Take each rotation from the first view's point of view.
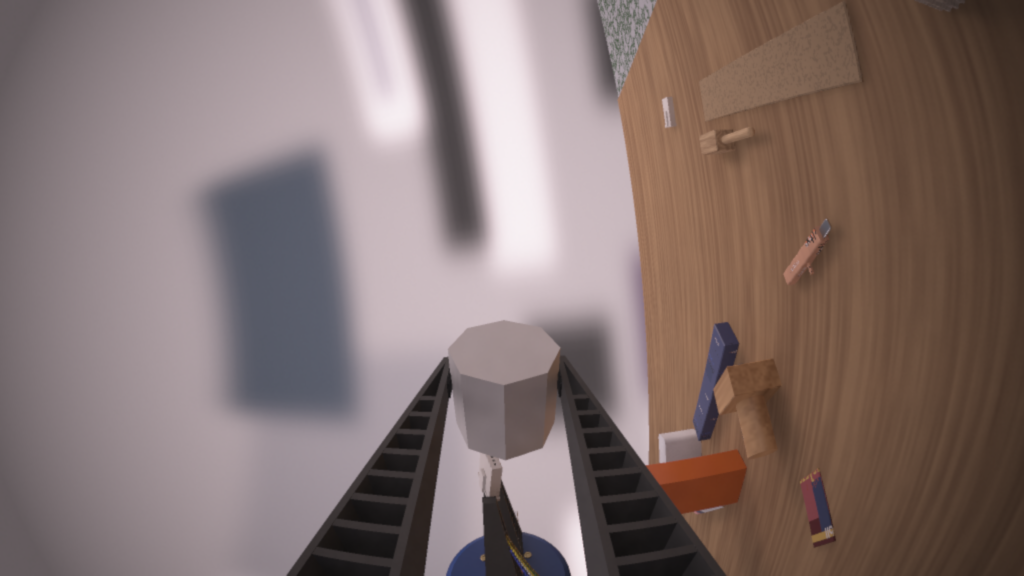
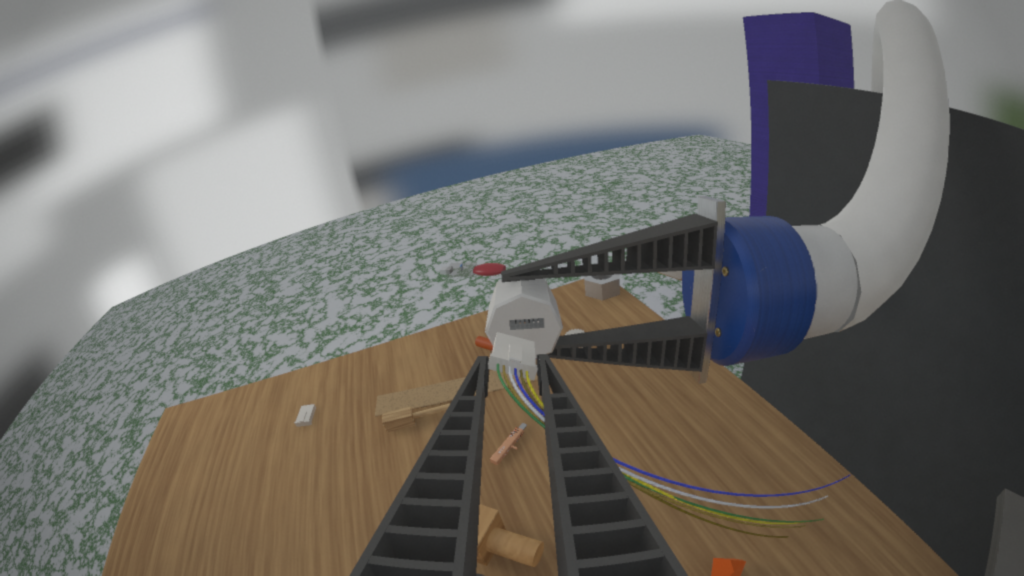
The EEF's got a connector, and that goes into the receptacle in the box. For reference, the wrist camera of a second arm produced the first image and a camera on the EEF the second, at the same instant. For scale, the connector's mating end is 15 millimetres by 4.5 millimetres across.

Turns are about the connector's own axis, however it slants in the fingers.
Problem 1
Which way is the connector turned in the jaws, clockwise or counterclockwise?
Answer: Counterclockwise
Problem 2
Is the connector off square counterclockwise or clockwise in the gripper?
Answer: Counterclockwise
